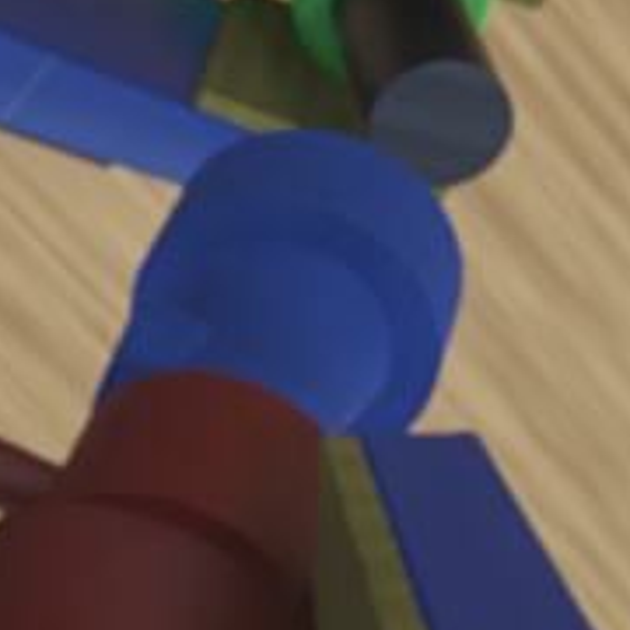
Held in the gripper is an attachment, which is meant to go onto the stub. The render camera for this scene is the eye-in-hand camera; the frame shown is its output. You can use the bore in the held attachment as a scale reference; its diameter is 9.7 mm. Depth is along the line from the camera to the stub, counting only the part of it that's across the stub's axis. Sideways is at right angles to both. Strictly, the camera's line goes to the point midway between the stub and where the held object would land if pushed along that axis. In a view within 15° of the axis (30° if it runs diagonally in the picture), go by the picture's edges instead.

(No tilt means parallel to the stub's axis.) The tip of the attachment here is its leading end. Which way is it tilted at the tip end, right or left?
right
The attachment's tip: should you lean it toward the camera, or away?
toward
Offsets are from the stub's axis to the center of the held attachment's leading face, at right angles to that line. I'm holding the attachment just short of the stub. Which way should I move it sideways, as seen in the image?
Right.
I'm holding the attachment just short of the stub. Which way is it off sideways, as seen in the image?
Left.
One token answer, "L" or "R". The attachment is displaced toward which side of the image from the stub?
L
